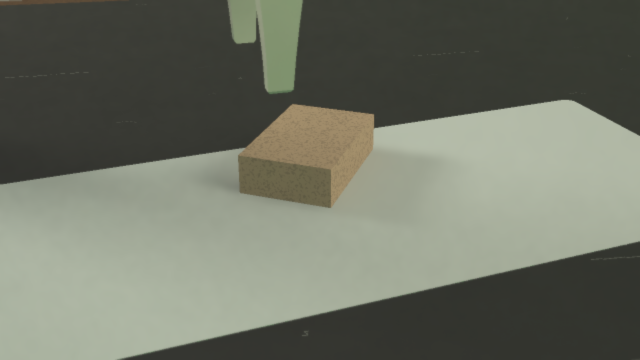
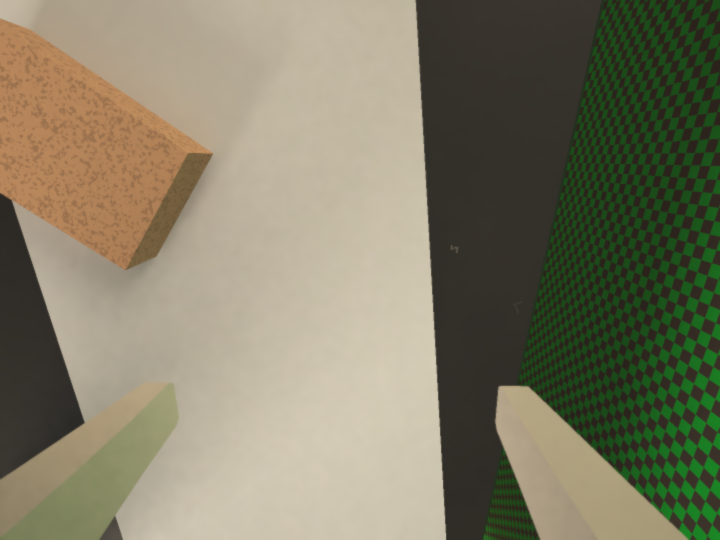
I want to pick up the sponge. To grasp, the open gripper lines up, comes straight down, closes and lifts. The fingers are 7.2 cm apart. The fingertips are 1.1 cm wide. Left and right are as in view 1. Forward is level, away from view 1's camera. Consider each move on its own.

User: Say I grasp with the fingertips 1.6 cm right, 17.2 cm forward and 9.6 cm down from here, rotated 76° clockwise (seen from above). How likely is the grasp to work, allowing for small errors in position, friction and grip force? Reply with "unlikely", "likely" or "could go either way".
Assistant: unlikely

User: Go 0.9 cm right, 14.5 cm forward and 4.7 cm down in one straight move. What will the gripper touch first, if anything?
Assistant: Nothing

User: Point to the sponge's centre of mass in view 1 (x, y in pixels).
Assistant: (310, 151)

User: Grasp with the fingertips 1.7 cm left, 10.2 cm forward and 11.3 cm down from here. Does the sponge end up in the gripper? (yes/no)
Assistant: no

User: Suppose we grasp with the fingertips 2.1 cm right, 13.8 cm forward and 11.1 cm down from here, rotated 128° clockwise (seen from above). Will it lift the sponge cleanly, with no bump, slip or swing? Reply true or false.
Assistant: true

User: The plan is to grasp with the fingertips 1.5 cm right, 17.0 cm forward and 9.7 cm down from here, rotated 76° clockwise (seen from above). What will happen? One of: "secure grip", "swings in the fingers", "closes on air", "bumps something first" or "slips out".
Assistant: slips out

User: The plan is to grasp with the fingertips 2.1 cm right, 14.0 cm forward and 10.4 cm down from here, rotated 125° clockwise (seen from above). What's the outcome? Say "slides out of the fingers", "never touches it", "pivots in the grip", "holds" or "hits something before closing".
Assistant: holds

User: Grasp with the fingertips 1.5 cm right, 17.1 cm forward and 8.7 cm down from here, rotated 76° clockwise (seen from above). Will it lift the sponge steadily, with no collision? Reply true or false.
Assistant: false

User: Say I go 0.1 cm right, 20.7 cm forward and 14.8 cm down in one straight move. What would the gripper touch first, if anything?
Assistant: The sponge

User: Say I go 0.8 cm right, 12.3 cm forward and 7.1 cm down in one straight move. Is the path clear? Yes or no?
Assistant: Yes

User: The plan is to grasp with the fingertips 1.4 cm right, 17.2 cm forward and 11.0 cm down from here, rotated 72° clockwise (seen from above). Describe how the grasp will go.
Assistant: It slips out as the fingers close.

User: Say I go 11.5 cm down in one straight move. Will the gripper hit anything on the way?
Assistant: No.

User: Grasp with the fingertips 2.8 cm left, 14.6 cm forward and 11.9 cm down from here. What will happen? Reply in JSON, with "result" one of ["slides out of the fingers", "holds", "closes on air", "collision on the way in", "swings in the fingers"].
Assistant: {"result": "collision on the way in"}
